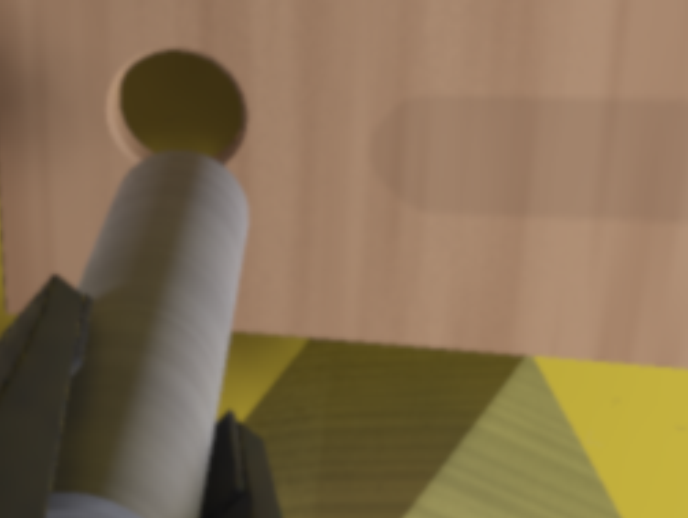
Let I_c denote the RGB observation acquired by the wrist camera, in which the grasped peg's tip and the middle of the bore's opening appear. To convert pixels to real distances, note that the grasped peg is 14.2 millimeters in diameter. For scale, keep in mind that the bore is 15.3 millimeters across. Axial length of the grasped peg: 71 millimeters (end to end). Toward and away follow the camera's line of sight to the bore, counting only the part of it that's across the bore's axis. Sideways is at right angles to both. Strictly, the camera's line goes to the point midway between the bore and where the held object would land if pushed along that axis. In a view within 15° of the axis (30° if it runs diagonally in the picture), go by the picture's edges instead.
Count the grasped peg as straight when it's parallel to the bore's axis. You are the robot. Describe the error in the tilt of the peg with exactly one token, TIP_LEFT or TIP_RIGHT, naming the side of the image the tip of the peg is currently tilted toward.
TIP_LEFT
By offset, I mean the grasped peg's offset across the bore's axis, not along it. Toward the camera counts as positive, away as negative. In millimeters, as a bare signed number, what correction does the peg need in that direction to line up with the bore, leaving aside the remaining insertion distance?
1.8
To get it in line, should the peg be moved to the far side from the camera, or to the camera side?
To the camera side, 1.8 mm.
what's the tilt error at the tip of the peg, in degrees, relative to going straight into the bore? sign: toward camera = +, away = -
-5°
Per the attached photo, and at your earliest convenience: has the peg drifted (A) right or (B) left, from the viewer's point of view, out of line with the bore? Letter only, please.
A
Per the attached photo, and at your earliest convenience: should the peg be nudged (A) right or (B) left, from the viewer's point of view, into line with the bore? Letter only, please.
B
